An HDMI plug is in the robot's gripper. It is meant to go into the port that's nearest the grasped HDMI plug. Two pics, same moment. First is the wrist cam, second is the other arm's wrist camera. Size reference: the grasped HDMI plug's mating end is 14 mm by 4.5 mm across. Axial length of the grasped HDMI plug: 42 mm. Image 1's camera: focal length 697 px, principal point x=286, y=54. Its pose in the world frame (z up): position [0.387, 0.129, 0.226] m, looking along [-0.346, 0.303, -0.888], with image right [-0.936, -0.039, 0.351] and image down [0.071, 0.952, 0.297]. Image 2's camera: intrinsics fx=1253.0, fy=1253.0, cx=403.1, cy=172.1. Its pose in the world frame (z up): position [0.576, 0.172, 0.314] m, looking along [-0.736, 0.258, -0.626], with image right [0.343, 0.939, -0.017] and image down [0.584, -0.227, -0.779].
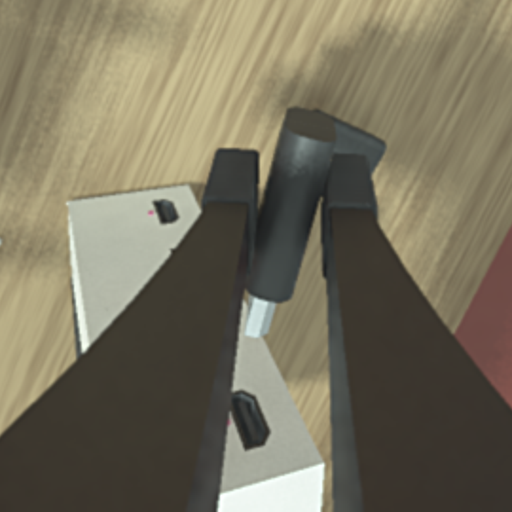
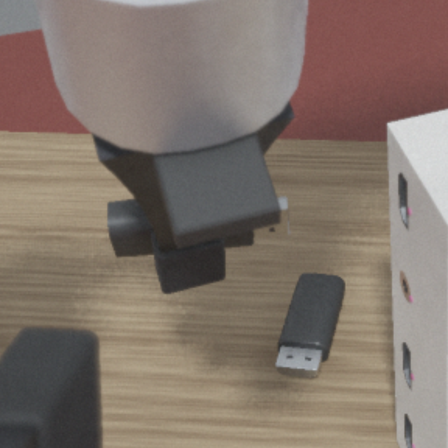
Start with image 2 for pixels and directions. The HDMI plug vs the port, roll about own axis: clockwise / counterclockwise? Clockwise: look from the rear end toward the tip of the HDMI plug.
clockwise
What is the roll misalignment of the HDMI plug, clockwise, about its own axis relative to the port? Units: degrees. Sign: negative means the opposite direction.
22.1
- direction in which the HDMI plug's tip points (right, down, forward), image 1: [-0.24, 0.94, 0.23]
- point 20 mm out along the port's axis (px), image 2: x=327, y=217
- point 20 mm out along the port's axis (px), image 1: x=250, y=342
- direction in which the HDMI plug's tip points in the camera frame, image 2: [0.99, -0.09, 0.10]
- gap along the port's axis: 30 mm
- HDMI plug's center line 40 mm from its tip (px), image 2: x=122, y=229
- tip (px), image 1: x=257, y=316
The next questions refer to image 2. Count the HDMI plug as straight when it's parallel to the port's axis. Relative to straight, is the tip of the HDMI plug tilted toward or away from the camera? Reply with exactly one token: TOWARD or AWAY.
TOWARD
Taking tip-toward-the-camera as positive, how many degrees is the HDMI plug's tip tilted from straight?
9.0 degrees
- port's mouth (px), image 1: x=248, y=417
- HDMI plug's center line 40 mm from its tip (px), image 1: x=307, y=134
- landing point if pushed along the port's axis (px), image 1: x=253, y=433
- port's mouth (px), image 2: x=403, y=199
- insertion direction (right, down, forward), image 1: [-0.04, 0.95, 0.30]
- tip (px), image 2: x=288, y=214
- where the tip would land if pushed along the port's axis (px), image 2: x=403, y=185
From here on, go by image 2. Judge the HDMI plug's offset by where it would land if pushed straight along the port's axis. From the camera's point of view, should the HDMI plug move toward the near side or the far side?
Toward the far side.
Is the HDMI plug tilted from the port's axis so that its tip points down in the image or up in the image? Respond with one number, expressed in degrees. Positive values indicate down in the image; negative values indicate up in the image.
8.7
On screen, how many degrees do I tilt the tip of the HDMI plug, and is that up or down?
8.7°, up
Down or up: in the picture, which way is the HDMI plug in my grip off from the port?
up
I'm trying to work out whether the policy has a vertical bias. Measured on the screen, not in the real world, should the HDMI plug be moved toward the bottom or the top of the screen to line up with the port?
Bottom
